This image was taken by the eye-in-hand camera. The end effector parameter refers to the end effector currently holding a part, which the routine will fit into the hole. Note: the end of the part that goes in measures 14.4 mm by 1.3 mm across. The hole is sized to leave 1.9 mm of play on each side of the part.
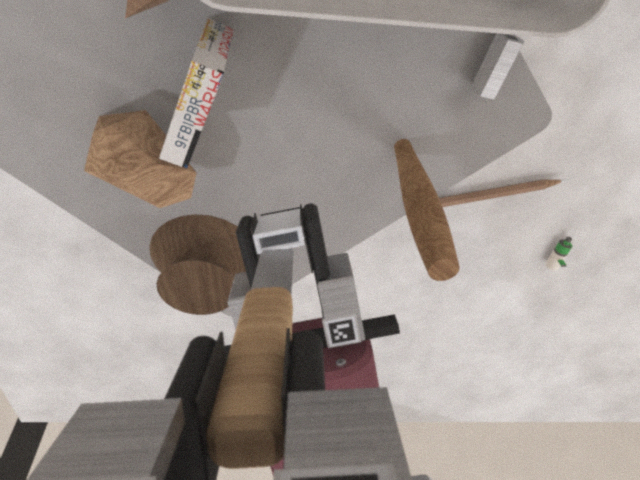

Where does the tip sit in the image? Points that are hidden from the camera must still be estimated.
[278, 249]

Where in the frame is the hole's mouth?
[278, 240]

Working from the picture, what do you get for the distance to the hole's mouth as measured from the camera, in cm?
23.1 cm

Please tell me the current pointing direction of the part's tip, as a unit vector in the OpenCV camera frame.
[-0.03, -0.29, 0.96]

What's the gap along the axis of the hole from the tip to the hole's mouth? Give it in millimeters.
11.8 mm

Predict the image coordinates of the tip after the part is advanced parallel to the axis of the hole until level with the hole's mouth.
[279, 241]

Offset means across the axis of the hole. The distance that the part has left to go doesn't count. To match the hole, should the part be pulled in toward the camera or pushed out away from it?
Pulled in

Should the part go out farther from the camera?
No

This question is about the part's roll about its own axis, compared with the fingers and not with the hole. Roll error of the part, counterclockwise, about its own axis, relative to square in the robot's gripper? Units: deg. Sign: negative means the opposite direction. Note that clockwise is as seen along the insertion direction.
0

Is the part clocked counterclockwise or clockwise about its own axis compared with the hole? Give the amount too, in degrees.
clockwise, 8 degrees
